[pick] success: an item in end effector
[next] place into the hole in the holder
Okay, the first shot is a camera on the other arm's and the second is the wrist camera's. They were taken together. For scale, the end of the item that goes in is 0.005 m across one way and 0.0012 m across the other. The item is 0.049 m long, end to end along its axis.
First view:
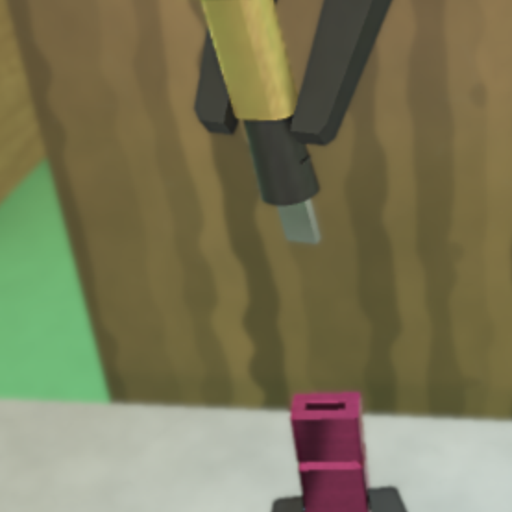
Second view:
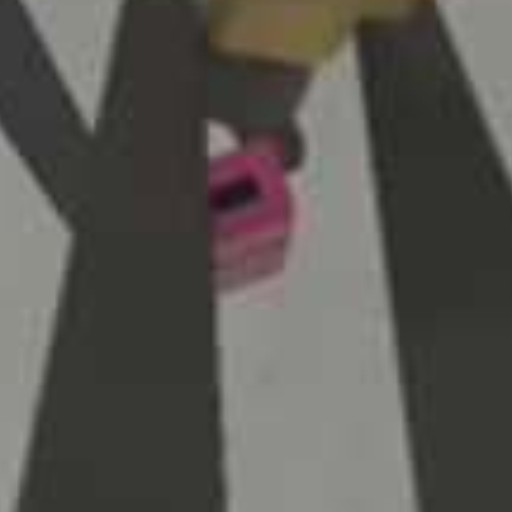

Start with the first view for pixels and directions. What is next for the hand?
Swing the item's rear end 7° right, pivoting on its tip. Twist it 30° counterclockwise, as seen from its rear end. Then guide it straight in.
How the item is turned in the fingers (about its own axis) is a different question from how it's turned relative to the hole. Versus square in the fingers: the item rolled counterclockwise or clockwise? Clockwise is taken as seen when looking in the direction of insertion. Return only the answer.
clockwise
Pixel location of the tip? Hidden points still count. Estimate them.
x=303, y=240
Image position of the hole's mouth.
x=325, y=405
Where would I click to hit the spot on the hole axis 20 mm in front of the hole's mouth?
x=309, y=289
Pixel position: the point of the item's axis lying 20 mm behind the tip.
x=264, y=98
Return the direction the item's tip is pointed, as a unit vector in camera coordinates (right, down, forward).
[0.23, 0.84, 0.49]
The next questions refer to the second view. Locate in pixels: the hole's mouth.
x=220, y=198
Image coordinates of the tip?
x=226, y=105
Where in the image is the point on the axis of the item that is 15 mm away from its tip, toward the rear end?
x=262, y=34
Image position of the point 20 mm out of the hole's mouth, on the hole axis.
x=226, y=136
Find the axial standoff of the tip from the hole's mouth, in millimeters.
27.7 mm
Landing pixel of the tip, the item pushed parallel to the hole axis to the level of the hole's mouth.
x=217, y=196
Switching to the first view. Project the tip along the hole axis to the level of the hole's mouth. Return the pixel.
x=325, y=406
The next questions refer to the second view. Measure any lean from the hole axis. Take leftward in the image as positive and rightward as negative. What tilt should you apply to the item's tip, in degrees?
-7°
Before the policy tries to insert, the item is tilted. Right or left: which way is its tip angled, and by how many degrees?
Left, 7 degrees
